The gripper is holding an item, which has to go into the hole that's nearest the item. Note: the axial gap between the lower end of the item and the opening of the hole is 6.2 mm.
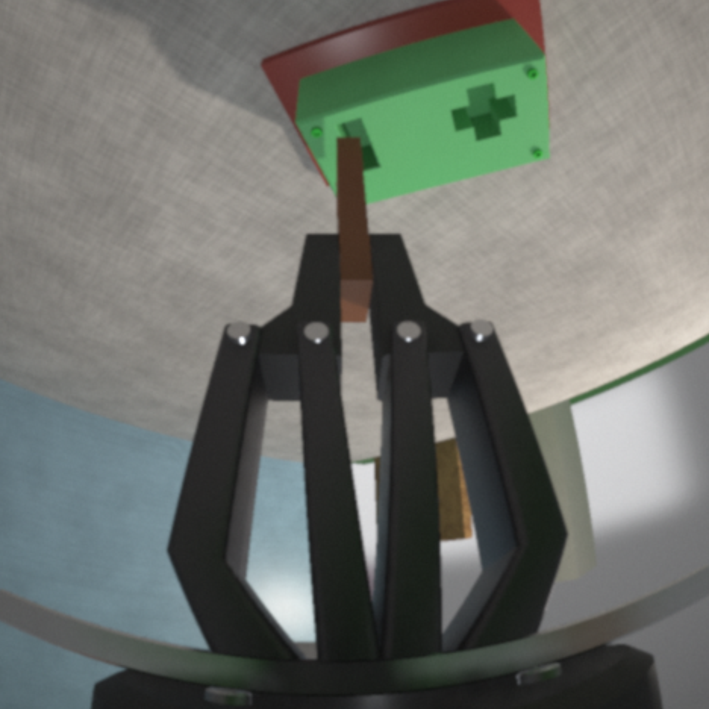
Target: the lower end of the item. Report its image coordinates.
(347, 162)

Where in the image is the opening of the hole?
(358, 146)

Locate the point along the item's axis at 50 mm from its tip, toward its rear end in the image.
(353, 288)

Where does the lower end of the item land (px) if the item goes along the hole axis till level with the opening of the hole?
(346, 150)

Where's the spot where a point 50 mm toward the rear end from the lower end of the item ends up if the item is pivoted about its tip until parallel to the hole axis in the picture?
(353, 286)

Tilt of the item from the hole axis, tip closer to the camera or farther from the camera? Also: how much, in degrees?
Closer, 1°

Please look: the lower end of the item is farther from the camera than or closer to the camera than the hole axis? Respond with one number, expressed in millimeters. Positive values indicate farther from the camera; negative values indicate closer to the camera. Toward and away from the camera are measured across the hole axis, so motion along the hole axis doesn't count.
1

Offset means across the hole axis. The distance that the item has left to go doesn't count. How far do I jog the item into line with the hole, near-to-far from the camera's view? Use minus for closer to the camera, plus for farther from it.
-1 mm

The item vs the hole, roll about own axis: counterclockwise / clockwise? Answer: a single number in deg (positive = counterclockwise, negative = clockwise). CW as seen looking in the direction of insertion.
-21

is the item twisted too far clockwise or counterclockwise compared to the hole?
clockwise
